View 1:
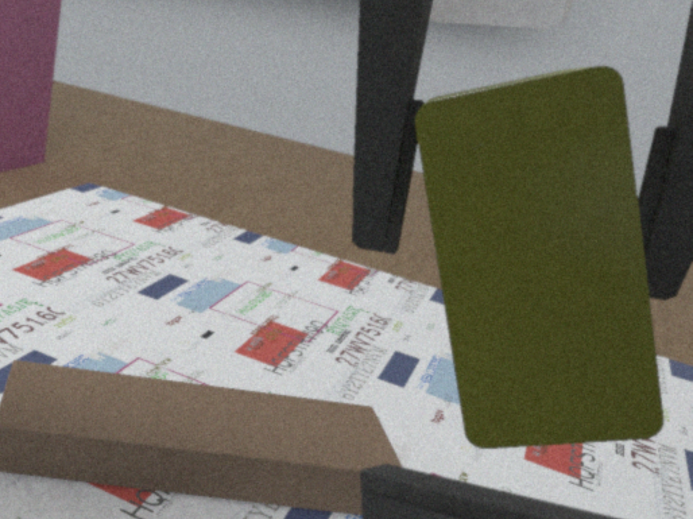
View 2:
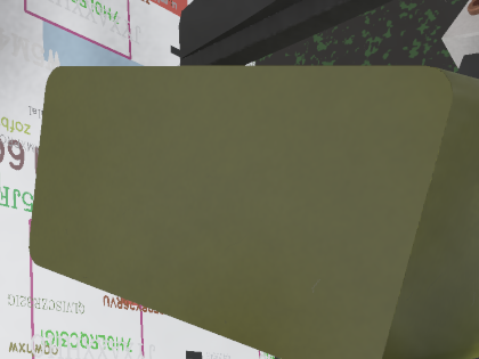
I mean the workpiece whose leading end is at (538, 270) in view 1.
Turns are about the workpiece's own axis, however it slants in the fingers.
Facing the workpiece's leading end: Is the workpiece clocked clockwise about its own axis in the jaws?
No
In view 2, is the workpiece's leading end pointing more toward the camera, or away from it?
Away
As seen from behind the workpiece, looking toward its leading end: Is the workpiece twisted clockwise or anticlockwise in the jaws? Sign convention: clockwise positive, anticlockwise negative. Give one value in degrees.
19
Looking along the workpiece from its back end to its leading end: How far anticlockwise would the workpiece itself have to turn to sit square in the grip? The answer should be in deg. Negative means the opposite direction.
19
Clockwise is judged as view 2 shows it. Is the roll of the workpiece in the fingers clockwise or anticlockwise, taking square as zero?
Clockwise
